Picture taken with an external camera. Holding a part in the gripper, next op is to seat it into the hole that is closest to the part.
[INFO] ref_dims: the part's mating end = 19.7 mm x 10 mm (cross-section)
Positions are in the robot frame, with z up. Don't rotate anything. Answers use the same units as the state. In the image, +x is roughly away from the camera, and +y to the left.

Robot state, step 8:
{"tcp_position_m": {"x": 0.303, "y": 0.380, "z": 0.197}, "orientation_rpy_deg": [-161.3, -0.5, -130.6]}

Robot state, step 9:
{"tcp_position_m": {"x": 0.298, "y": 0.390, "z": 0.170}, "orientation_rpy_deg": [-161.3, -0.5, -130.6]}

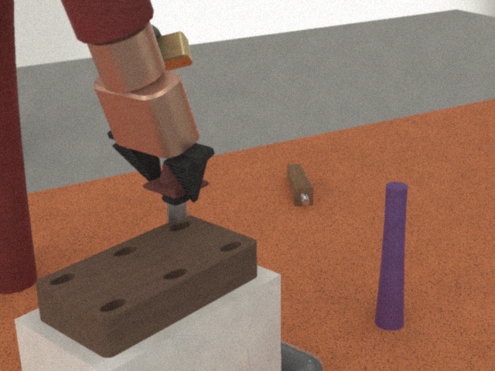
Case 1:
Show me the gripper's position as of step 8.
{"x": 0.303, "y": 0.380, "z": 0.197}
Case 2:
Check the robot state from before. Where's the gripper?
{"x": 0.298, "y": 0.390, "z": 0.170}
